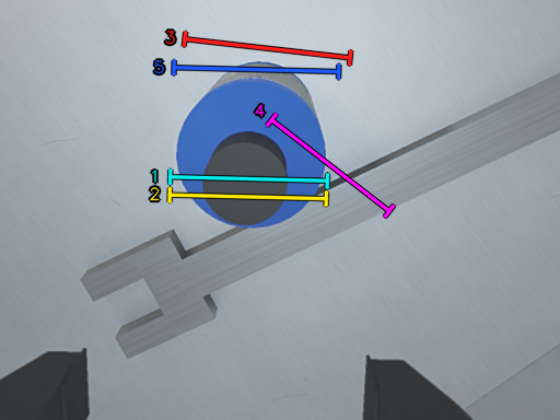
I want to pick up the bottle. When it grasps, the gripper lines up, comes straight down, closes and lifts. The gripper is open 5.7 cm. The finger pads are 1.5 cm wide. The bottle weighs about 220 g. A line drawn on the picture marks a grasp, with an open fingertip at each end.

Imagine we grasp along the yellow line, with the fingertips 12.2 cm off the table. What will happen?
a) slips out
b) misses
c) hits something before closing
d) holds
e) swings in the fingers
d
